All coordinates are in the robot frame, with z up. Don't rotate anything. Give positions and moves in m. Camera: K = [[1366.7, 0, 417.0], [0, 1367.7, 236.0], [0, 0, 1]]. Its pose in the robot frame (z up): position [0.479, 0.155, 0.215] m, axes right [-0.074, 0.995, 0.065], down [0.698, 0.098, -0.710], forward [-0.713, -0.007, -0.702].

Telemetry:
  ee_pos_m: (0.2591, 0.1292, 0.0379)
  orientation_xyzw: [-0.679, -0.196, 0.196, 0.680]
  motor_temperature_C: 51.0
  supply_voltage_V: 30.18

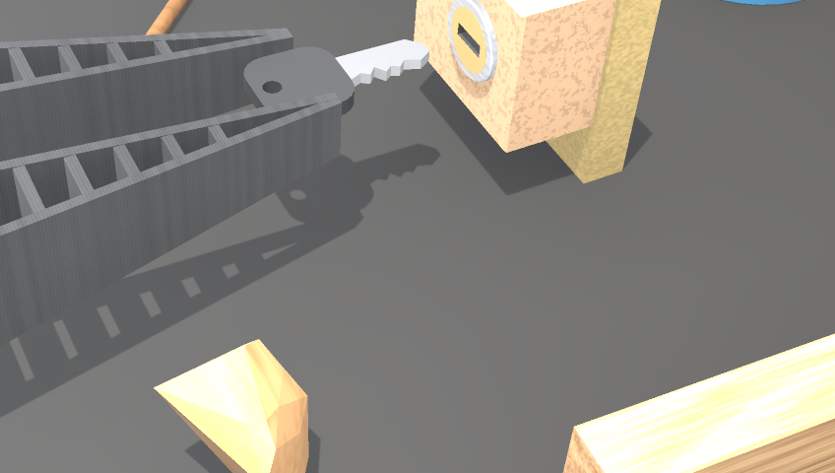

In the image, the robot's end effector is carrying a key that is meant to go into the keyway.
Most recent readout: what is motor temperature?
51.0 C
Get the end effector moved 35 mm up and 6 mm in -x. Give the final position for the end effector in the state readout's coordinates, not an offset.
(0.2531, 0.1292, 0.0729)
